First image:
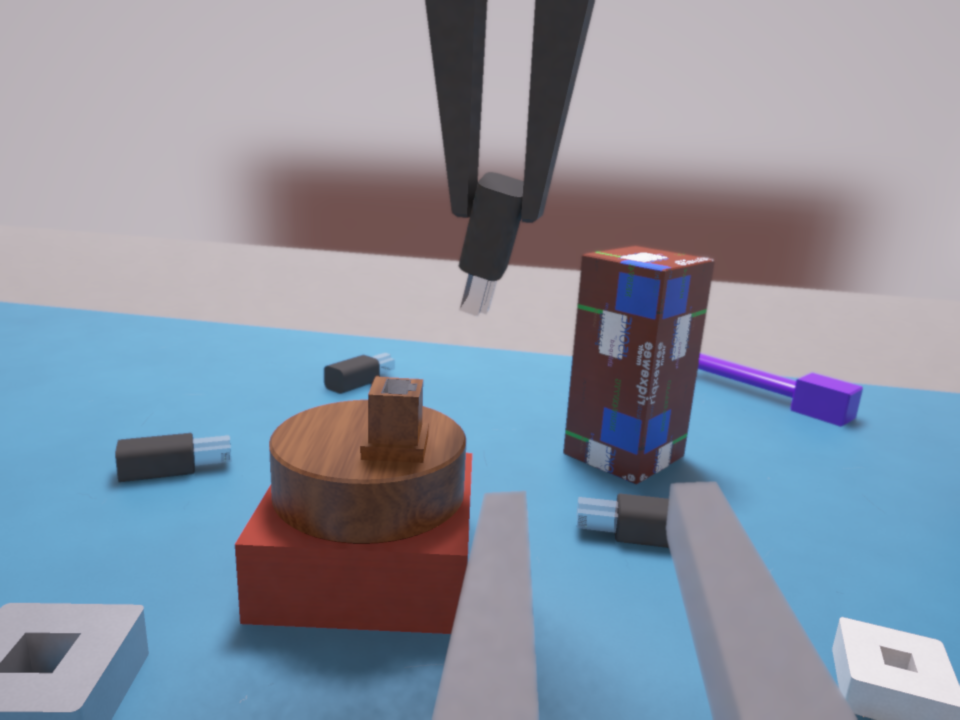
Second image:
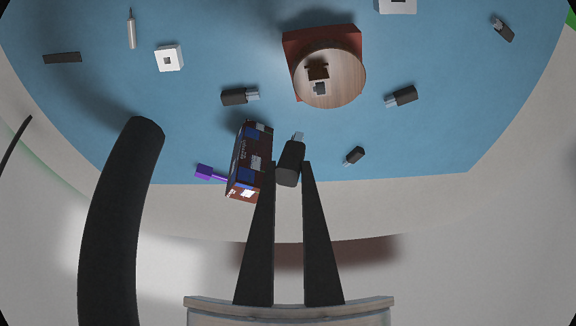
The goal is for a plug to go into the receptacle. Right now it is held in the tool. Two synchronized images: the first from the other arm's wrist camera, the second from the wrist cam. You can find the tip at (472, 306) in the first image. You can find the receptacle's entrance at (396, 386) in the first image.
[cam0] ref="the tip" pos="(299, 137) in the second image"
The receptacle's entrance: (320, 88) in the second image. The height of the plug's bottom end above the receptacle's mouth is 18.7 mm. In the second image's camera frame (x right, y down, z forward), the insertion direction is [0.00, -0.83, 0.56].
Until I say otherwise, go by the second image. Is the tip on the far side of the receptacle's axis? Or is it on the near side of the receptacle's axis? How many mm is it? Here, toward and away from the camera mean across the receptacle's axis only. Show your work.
The second image: tip at (299, 137), receptacle at (320, 88)
The first image: tip at (472, 306), receptacle at (396, 386)
Let g be the gap along the axis, d the offset away from the second image's camera, and s the offset to the right in the second image
s ≈ -20.2 mm
In the second image it looks 34.9 mm out along the axis: 0.58 g + 0.81 d + 0.09 s = 34.9
In the first image it looks 27.4 mm out along the axis: 0.94 g + 0.35 d + 0.06 s = 27.4
Solving: g = 18.5 mm, d = 32.1 mm
So: far side, 32.1 mm
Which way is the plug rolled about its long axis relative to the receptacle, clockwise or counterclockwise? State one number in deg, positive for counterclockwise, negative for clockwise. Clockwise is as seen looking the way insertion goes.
-12
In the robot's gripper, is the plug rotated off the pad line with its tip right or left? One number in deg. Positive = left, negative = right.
-13
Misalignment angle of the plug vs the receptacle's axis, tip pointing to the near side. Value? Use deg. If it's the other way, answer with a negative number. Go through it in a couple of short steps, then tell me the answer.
Tip at (299, 137)
30 mm back along its center line: (291, 163)
If it were straight, that would be at (300, 169)
The difference has a component of 5.6 px to the near side
At about 0.8 px/mm, that's 5.6 / 0.8 = 7.0 mm
Its rear end leans asin(7.0 / 30) = 13° that way, so its tip points to the far side
So: -13
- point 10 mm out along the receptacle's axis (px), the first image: (397, 355)
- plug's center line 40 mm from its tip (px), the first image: (501, 196)
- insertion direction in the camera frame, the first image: [-0.05, 0.95, 0.31]
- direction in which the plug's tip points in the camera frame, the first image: [-0.23, 0.82, 0.53]
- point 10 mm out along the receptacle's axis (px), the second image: (322, 96)
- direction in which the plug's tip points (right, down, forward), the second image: [0.23, -0.68, 0.70]
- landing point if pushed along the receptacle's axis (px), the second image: (298, 121)
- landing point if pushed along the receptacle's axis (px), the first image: (470, 358)
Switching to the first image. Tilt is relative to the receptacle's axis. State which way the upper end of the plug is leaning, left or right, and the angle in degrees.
Right, 10 degrees
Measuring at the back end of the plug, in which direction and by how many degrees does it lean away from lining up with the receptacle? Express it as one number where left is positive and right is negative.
-10°
